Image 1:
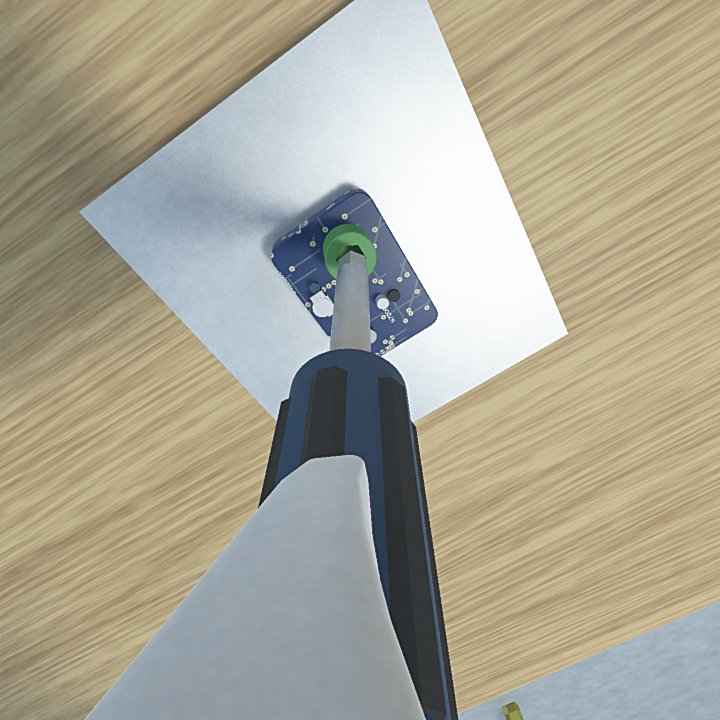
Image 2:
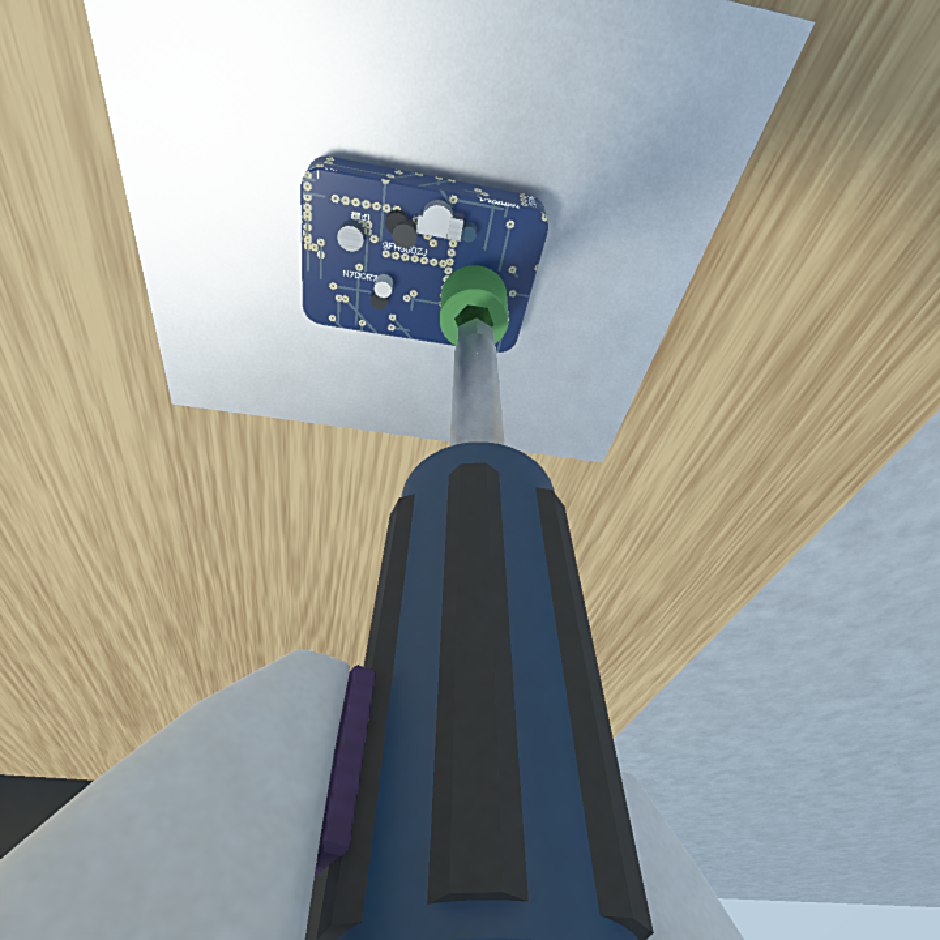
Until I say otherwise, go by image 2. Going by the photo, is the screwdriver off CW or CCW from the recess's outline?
It's off 23° CW.
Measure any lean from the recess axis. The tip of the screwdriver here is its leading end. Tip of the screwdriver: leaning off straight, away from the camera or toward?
Away
